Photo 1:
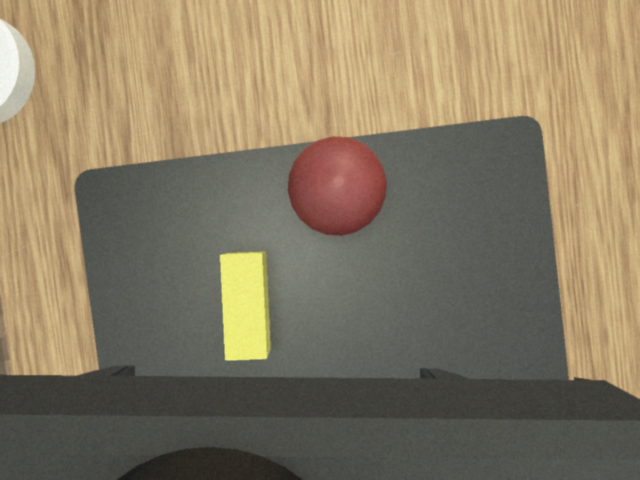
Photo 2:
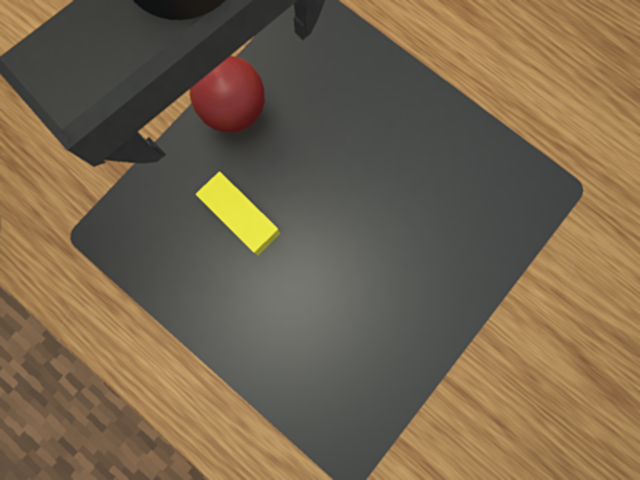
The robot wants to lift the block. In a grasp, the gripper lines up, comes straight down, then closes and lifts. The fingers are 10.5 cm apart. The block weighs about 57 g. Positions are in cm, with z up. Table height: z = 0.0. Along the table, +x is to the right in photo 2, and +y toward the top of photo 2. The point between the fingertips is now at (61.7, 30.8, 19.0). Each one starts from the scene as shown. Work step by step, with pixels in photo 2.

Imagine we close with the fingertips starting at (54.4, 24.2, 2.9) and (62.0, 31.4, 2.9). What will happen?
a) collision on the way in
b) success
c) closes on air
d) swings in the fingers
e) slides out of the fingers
Open fingertips: (186, 244) and (270, 171)
Their height above the table: 2.9 cm
Way in: clear.
Between the pads: nothing. They close 0.4 cm short of it.
Answer: c

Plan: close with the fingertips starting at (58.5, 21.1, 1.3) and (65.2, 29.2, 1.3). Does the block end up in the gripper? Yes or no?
Open fingertips: (233, 279) and (303, 197)
Their height above the table: 1.3 cm
Way in: clear.
The fingers overlap it by 1.2 cm from their tips.
Width at the pads: 3.1 cm
Once gripped, the pads press on it head-on.
Weight: about 57 g
Center of mass: (238, 214), 3.9 cm horizontally from the middle of where it's gripped
The pads can hold that.
Answer: Yes

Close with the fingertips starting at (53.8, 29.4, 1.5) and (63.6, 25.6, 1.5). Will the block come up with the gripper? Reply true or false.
Open fingertips: (188, 195) and (287, 233)
Their height above the table: 1.5 cm
Way in: clear.
The fingers overlap it by 1.0 cm from their tips.
Width at the pads: 8.5 cm
Once gripped, the pads press on it head-on.
Weight: about 57 g
Center of mass: (238, 214), 0.3 cm horizontally from the middle of where it's gripped
The pads can hold that.
Answer: true

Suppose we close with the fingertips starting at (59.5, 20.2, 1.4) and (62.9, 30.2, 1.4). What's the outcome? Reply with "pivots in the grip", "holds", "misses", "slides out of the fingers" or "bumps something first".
Open fingertips: (243, 288) and (280, 188)
Their height above the table: 1.4 cm
Way in: clear.
The fingers overlap it by 1.1 cm from their tips.
Width at the pads: 3.5 cm
Once gripped, the pads press on it about 15° from head-on.
Weight: about 57 g
Center of mass: (238, 214), 3.4 cm horizontally from the middle of where it's gripped
The pads can hold that.
Answer: holds

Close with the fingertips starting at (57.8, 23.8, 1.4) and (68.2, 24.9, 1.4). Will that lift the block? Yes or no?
Open fingertips: (226, 251) and (334, 240)
Their height above the table: 1.4 cm
Way in: clear.
The fingers overlap it by 1.2 cm from their tips.
They only catch its edge, so the first finger pushes it aside.
Answer: No
